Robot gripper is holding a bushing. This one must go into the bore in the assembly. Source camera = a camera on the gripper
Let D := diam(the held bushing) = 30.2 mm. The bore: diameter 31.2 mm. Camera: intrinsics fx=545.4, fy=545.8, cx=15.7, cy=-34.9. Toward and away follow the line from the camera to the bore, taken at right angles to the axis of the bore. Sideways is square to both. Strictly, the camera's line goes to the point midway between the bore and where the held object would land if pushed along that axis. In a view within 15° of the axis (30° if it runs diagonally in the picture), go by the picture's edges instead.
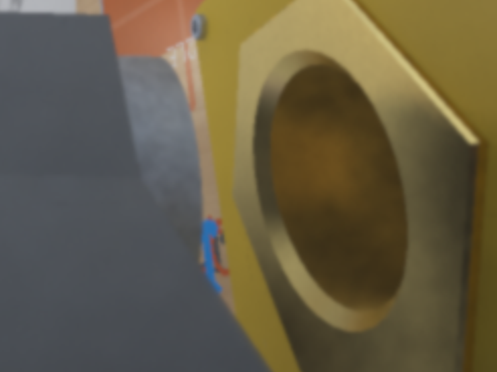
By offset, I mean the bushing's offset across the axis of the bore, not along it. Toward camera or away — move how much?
2.6 mm away from the camera.

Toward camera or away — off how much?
2.6 mm toward the camera.
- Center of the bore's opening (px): [312, 178]
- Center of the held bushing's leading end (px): [160, 171]
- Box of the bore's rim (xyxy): [258, 64, 393, 311]
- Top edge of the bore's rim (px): [294, 65]
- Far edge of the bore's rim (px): [260, 177]
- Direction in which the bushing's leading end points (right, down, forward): [1.00, 0.03, 0.03]
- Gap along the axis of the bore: 21.9 mm
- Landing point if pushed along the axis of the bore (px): [322, 175]
